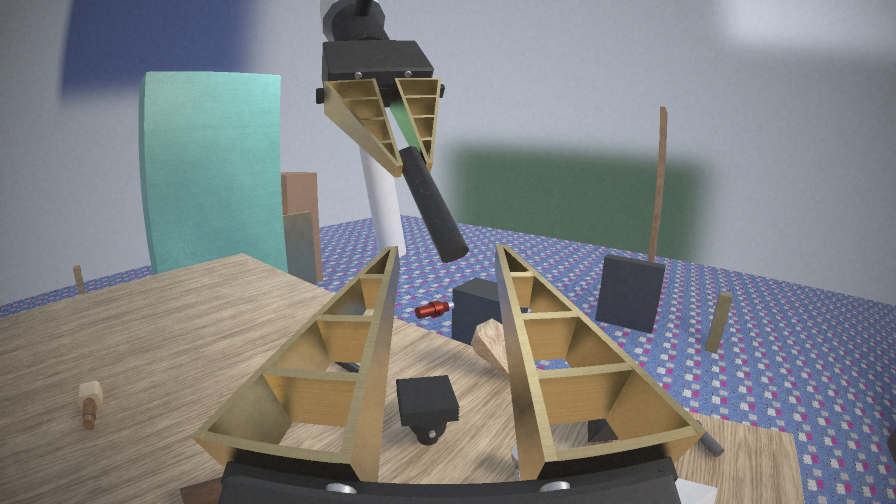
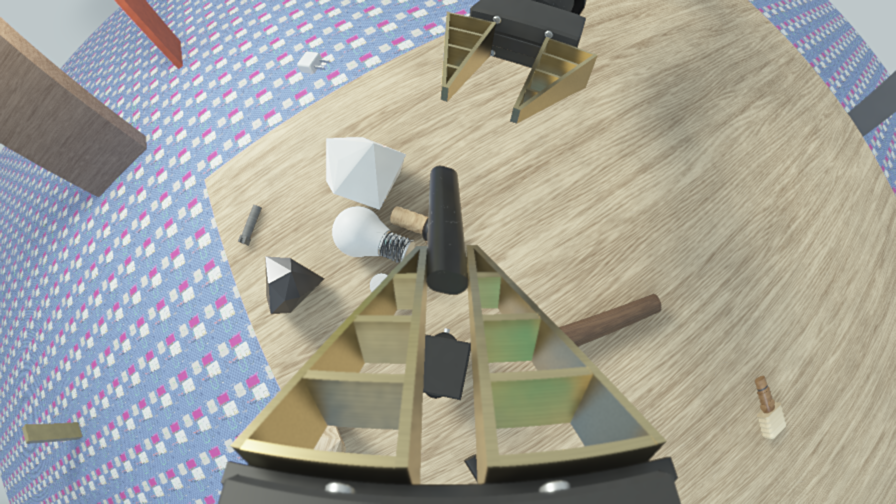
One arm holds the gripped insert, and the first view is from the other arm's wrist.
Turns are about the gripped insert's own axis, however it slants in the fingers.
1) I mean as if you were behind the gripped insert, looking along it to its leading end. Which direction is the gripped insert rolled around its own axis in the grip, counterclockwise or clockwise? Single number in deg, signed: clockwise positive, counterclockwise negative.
20
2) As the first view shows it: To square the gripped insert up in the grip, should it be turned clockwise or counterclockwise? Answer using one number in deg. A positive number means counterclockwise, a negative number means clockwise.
-20
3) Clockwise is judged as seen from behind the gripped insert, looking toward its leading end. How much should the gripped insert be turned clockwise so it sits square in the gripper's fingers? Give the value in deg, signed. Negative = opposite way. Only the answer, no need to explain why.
-20
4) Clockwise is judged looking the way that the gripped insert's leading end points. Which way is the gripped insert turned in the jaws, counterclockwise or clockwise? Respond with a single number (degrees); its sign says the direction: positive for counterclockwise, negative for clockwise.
-20
